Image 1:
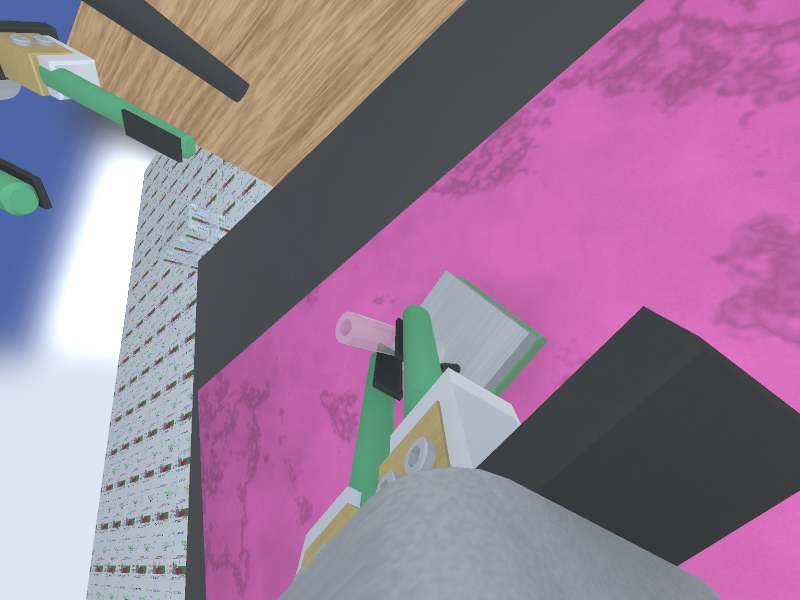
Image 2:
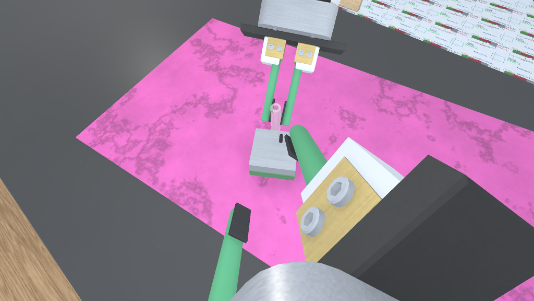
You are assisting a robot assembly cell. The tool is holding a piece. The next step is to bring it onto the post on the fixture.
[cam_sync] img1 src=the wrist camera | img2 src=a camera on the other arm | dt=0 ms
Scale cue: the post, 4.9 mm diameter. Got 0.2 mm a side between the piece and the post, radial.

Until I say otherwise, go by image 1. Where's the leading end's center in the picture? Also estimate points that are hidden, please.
(435, 352)
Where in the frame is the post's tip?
(440, 367)
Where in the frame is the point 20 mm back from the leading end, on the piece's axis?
(404, 343)
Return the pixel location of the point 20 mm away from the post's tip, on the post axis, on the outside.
(416, 366)
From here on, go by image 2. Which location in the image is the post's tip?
(281, 135)
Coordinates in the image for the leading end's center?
(275, 129)
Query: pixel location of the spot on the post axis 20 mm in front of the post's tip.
(282, 125)
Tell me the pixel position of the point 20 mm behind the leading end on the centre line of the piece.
(275, 121)
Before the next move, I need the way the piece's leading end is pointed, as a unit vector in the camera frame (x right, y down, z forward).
[0.04, 0.34, 0.94]
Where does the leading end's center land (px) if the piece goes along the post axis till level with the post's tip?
(275, 135)
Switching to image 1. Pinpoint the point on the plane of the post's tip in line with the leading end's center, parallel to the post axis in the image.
(448, 354)
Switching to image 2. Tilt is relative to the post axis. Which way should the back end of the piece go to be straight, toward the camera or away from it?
Away from the camera, by 8°.
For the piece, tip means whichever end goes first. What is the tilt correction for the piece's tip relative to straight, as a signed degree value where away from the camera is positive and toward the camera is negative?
-8°
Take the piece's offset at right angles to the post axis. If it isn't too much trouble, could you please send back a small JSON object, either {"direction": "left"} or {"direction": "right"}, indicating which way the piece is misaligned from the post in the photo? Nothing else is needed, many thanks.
{"direction": "left"}
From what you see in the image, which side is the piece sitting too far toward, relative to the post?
The left
